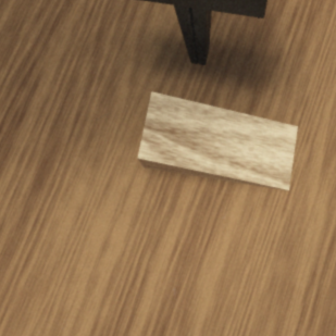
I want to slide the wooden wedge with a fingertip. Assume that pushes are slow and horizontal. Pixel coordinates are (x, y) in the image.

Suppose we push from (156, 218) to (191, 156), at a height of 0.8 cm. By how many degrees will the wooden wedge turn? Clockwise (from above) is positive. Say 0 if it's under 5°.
0

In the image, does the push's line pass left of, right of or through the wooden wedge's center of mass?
Through it

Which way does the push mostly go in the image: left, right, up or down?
up
